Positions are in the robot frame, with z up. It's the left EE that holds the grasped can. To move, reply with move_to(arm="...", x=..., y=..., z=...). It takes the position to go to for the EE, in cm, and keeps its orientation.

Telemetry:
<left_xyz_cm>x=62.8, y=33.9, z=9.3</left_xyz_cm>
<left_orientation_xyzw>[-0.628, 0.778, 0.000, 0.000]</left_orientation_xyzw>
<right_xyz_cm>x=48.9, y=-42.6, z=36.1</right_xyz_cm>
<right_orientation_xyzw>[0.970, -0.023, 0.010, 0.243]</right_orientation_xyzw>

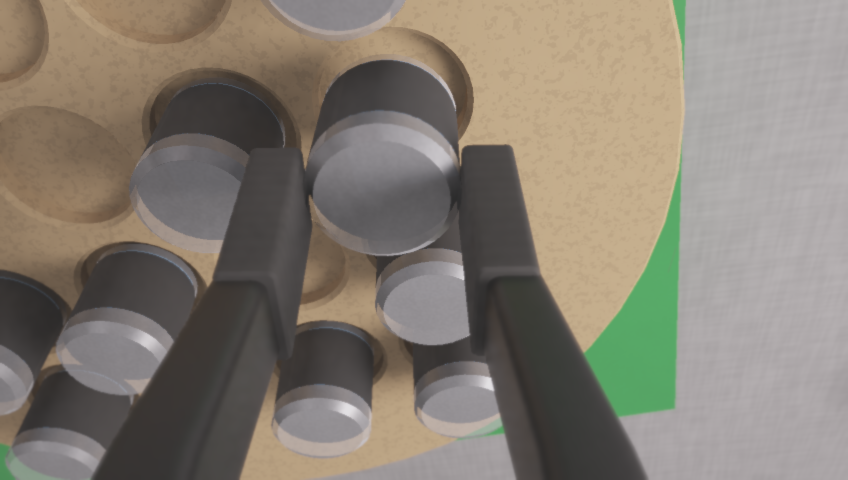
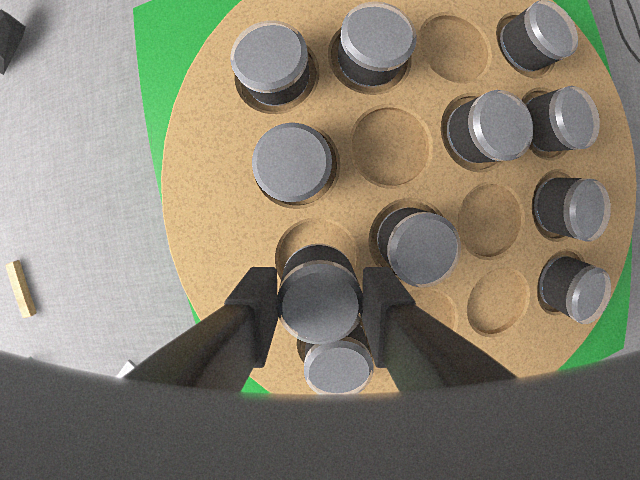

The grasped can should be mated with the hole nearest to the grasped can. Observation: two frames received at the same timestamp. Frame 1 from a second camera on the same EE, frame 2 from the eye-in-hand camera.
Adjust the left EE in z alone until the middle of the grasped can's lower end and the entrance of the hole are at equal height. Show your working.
Now at x=62.8, y=33.9, z=9.3
Move by x=0.0, y=0.0, z=-1.1
x: 62.8 + 0.0 = 62.8
y: 33.9 + 0.0 = 33.9
z: 9.3 - 1.1 = 8.2
Answer: move_to(arm="left", x=62.8, y=33.9, z=8.2)
